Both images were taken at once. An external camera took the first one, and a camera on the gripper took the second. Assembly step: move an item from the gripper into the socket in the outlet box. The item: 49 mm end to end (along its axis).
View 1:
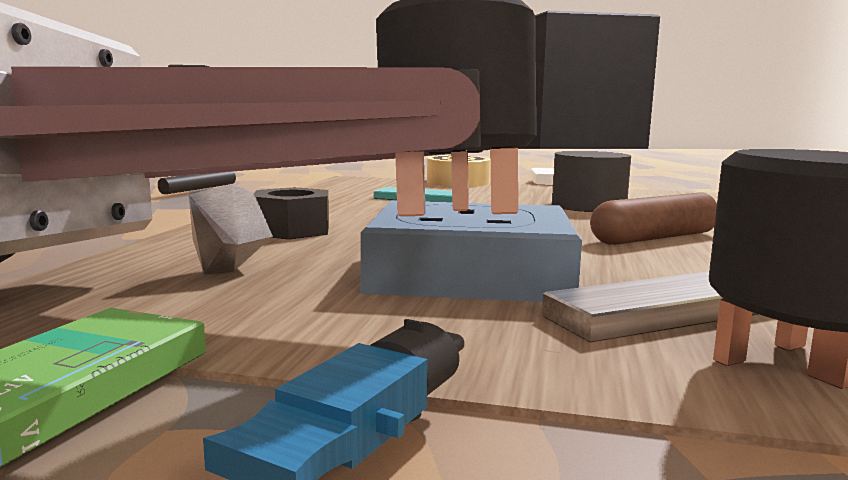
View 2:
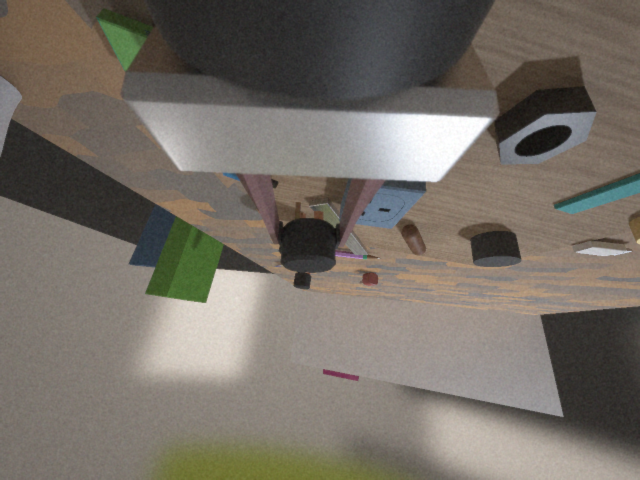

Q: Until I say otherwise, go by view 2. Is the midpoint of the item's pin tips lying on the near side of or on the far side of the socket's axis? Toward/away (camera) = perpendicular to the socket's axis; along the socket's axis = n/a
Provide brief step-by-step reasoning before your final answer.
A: View 2: tip at (310, 211), socket at (375, 208)
View 1: tip at (459, 212), socket at (465, 215)
Let g be the gap along the axis, d the offset away from view 2's camera, and s the offset to the right in view 2
s ≈ -55.4 mm
In view 2 it looks 1.8 mm out along the axis: 0.86 g + 0.5 d + 0.08 s = 1.8
In view 1 it looks -1.5 mm across the axis (right is positive): 1.0 d - 0.08 s = -1.5
Solving: g = 10.7 mm, d = -5.9 mm
Answer: Near side
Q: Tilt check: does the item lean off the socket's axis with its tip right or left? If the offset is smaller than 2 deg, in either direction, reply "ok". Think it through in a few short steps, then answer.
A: Tip at (310, 211)
30 mm back along its center line: (308, 244)
If it were straight, that would be at (304, 244)
The difference has a component of 4.2 px right
At about 1.24 px/mm, that's 4.2 / 1.24 = 3.4 mm
Its tail end leans asin(3.4 / 30) = 7° that way, so its tip points left
Answer: Left
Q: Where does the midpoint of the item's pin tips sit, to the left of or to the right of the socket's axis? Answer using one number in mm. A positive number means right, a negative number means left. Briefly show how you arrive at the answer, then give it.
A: Tip at (310, 211), socket at (375, 208)
Gap along the axis ≈ 10.9 mm
Pushed straight in, it lands at (311, 200)
Its miss has a component of 64.5 px left
Scale that way ≈ 1.16 px/mm
Offset = 64.5 / 1.16 = 55.6 mm
Answer: -55.6
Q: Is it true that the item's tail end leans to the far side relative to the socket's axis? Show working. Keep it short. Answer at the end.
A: Tip at (310, 211)
30 mm back along its center line: (308, 244)
If it were straight, that would be at (304, 244)
The difference has a component of 0.6 px to the near side
At about 0.46 px/mm, that's 0.6 / 0.46 = 1.3 mm
Its tail end leans asin(1.3 / 30) = 2° that way, so its tip points to the far side
Answer: No
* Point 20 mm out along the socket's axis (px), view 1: (467, 155)
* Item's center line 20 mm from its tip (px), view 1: (457, 131)
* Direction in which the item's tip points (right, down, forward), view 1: [0.03, 0.99, 0.11]
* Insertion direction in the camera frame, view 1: [-0.01, 0.98, 0.22]
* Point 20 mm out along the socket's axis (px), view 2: (374, 229)
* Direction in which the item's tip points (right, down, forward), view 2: [0.02, -0.92, 0.40]
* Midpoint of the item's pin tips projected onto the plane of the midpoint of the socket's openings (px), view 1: (458, 254)
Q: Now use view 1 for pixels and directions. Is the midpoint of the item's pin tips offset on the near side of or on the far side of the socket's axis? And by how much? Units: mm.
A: 55.7 mm to the near side
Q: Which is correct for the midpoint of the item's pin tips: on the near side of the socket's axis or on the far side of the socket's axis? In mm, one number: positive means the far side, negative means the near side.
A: -55.7
